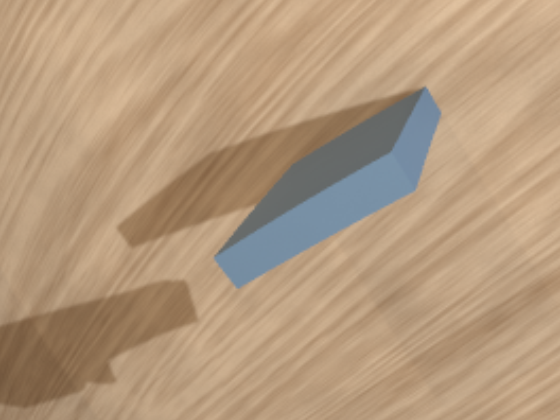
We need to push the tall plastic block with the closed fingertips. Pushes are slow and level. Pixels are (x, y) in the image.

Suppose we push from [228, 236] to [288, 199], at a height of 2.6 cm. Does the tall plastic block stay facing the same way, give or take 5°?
Yes.
